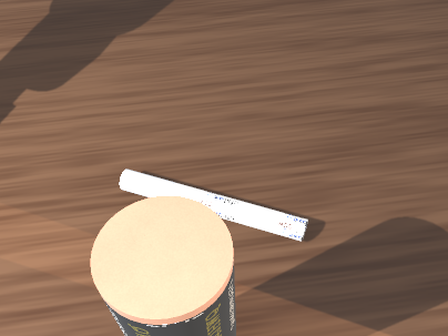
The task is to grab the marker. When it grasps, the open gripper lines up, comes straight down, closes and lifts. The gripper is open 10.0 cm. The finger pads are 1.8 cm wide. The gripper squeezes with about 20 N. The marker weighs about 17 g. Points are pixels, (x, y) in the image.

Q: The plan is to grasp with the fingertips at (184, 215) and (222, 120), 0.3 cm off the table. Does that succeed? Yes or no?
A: Yes
